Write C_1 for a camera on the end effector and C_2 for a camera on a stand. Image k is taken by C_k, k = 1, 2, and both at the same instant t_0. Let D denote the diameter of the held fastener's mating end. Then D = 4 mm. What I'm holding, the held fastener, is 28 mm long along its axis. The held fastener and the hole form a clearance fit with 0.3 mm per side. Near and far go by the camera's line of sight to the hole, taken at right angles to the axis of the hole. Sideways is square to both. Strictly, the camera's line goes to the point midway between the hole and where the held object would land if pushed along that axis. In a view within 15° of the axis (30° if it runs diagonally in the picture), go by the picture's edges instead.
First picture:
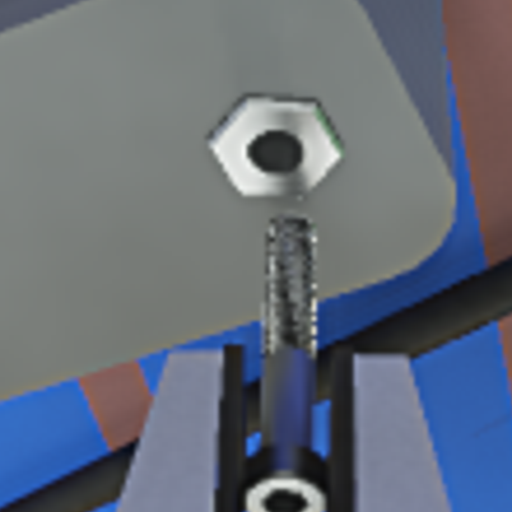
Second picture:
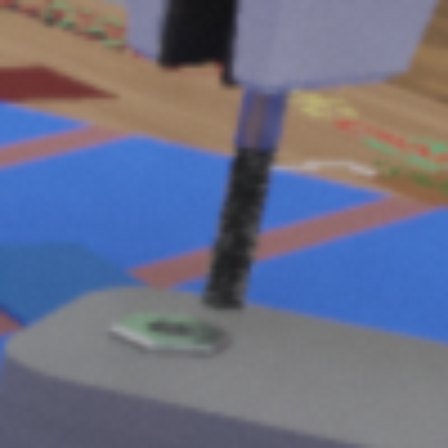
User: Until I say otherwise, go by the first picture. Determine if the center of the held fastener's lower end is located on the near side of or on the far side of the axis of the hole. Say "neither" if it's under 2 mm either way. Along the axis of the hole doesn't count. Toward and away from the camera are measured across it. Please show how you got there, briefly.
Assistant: The first picture: tip at [291, 229], hole at [275, 152]
The second picture: tip at [221, 306], hole at [172, 328]
Let g be the gap along the axis, d the offset away from the first picture's camera, and s the offset to the right in the first picture
s ≈ 1.4 mm
In the first picture it looks 6.1 mm out along the axis: 0.65 g + 0.76 d - 0.01 s = 6.1
In the second picture it looks 2.6 mm out along the axis: 0.96 g + 0.2 d + 0.18 s = 2.6
Solving: g = 0.9 mm, d = 7.2 mm
=> far side
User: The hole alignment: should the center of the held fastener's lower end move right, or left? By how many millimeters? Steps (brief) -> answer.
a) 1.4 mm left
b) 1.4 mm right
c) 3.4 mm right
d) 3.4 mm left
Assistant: Tip at [291, 229], hole at [275, 152]
Gap along the axis ≈ 1.0 mm
Pushed straight in, it lands at [291, 221]
Its miss has a component of 17.8 px right
Scale that way ≈ 12.67 px/mm
Offset = 17.8 / 12.67 = 1.4 mm
=> a
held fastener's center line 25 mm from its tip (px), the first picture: [285, 471]
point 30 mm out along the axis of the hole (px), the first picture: [265, 449]
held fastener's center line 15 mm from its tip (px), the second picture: [256, 142]
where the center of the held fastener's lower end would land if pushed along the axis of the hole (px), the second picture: [219, 316]
